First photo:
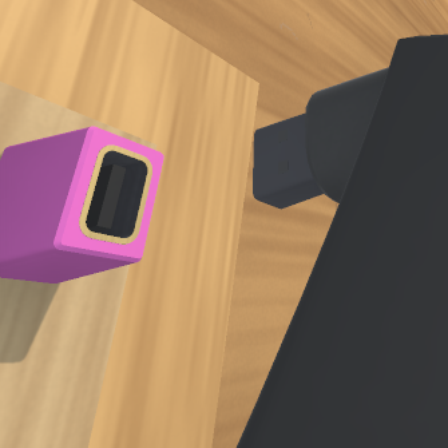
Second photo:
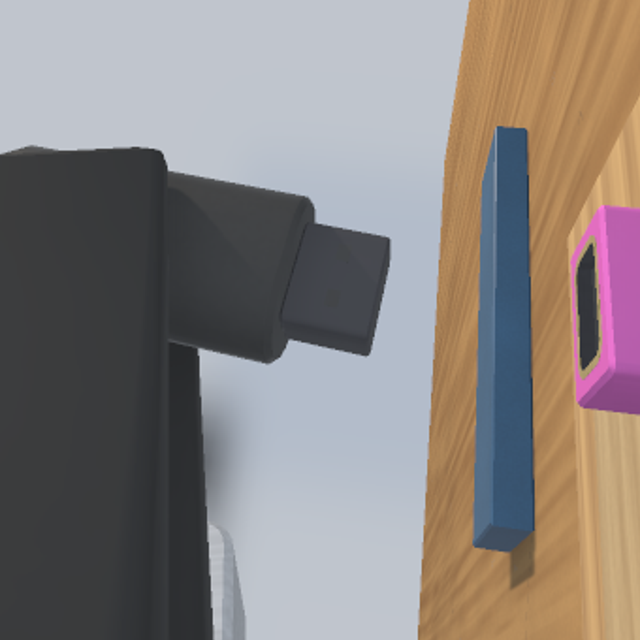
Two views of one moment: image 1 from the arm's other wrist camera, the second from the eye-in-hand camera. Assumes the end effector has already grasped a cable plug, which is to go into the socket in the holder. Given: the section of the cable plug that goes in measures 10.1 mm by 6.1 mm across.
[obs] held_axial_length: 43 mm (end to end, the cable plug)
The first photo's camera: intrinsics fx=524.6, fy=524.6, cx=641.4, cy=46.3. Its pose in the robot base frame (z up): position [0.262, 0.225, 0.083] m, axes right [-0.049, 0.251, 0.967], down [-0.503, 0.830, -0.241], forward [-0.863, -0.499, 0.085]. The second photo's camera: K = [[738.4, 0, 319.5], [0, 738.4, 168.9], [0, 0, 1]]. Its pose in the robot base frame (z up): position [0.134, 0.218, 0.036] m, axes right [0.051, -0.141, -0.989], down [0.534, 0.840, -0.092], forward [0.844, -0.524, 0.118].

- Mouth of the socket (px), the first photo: [118, 194]
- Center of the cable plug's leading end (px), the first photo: [268, 169]
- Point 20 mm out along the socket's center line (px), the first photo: [278, 153]
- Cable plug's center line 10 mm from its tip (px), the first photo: [345, 142]
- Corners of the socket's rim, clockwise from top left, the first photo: [105, 147], [149, 163], [131, 240], [82, 230]
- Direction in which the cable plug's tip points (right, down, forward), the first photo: [-0.94, 0.33, -0.13]
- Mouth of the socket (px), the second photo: [587, 306]
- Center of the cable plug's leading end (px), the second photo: [380, 297]
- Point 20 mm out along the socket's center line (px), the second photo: [365, 281]
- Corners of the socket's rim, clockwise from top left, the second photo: [593, 237], [600, 351], [580, 374], [576, 268]
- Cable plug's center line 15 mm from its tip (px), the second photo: [224, 264]
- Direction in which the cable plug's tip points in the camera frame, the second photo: [0.97, 0.17, -0.18]
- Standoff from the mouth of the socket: 18.5 mm
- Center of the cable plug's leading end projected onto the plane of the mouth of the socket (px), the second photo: [589, 320]
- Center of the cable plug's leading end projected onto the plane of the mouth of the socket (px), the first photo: [119, 207]

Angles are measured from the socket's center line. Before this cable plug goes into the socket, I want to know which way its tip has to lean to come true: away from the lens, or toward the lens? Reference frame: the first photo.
Away from the lens

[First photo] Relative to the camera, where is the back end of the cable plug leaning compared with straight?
Away from the camera
